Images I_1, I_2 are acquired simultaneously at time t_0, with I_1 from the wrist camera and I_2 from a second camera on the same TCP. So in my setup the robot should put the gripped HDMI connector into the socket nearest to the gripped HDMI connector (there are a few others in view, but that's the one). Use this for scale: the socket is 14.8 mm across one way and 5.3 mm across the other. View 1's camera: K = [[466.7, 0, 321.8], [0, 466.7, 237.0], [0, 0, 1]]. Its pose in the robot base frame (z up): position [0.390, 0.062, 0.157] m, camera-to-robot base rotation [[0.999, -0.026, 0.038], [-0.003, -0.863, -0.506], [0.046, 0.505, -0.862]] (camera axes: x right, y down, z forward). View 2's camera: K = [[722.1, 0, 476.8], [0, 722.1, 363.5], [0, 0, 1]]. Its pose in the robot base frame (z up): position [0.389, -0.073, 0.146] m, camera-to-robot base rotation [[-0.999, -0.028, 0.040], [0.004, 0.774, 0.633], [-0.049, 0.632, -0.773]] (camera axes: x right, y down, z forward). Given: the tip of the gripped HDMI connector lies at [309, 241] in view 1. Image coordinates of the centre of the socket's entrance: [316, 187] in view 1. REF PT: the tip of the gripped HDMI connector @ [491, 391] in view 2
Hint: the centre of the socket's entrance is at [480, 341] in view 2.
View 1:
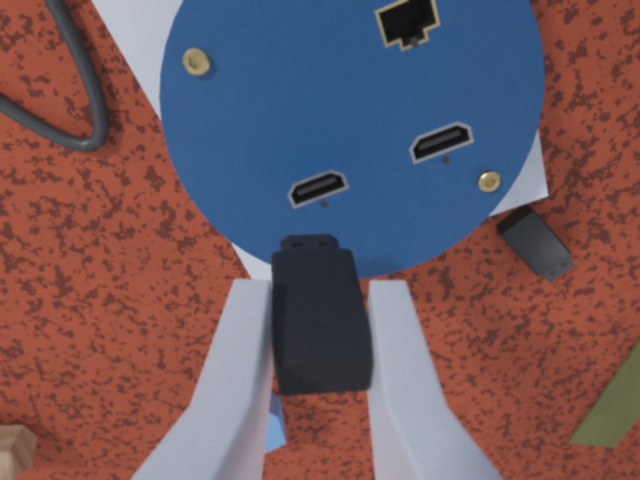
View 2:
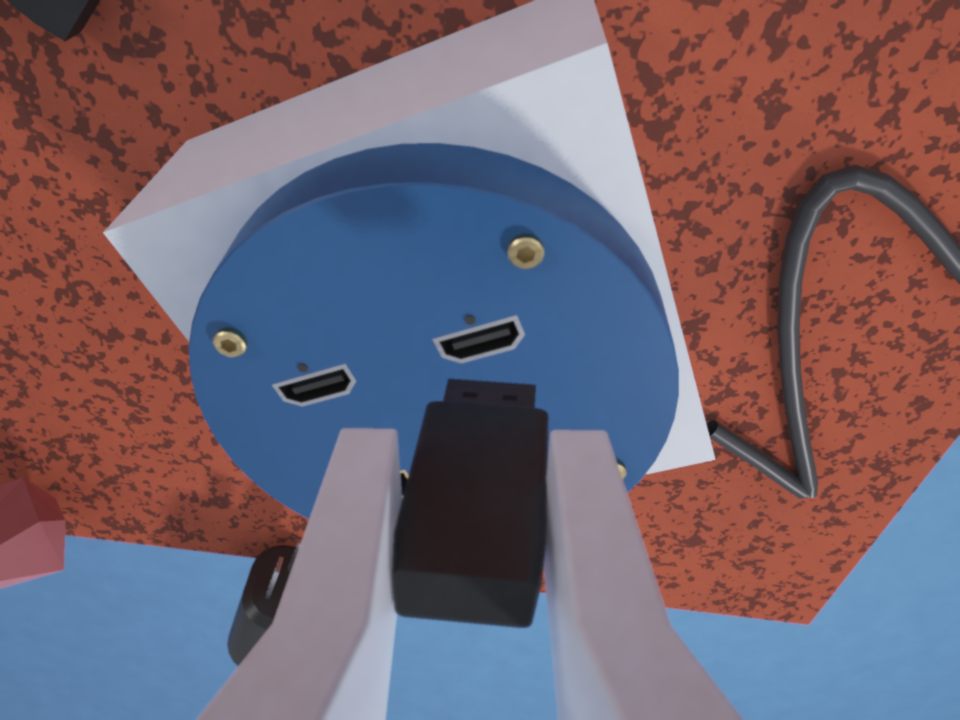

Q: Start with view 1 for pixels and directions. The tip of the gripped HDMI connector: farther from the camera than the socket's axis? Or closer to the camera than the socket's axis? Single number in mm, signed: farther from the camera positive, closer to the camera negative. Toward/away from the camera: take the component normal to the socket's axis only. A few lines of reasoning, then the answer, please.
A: View 1: leading end at [309, 241], socket at [316, 187]
View 2: leading end at [491, 391], socket at [480, 341]
Let g be the gap along the axis, d the offset away from view 1's camera, and s the offset to the right in view 1
s ≈ -2.8 mm
In view 1 it looks 12.8 mm out along the axis: 0.41 g + 0.91 d + 0.02 s = 12.8
In view 2 it looks 7.9 mm out along the axis: 0.61 g - 0.79 d + 0.08 s = 7.9
Solving: g = 20.0 mm, d = 5.1 mm
Final answer: 5.1
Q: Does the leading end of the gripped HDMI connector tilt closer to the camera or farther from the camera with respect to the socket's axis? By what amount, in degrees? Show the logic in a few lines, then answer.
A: Leading end at [309, 241]
30 mm back along its center line: [320, 333]
If it were straight, that would be at [312, 323]
The difference has a component of 11.6 px farther from the camera
At about 4.03 px/mm, that's 11.6 / 4.03 = 2.9 mm
Its rear end leans asin(2.9 / 30) = 6° that way, so its leading end points closer to the camera
Final answer: Closer, 6 degrees
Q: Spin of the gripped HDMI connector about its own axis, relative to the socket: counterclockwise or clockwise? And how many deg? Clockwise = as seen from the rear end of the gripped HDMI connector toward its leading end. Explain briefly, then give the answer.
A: Across its leading end, its midline runs from [280, 242] to [337, 240]
Matched to the socket, that would run from [282, 251] to [335, 231]
So it's rolled about 22° clockwise
Final answer: Clockwise, 22 degrees
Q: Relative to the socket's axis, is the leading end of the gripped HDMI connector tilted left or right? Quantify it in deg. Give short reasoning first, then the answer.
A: Leading end at [309, 241]
30 mm back along its center line: [320, 333]
If it were straight, that would be at [312, 323]
The difference has a component of 6.9 px right
At about 5.28 px/mm, that's 6.9 / 5.28 = 1.3 mm
Its rear end leans asin(1.3 / 30) = 2° that way, so its leading end points left
Final answer: Left, 2 degrees
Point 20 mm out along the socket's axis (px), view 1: [319, 222]
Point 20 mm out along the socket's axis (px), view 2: [475, 415]
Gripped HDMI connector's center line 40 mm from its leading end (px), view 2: [463, 596]
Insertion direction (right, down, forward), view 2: [0.05, -0.63, 0.77]
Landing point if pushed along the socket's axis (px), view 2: [495, 319]
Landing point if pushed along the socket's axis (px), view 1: [307, 204]
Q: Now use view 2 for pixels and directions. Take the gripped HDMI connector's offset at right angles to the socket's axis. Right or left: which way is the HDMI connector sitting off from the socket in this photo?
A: right
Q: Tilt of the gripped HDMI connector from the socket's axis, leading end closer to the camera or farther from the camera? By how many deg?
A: Farther, 5 degrees
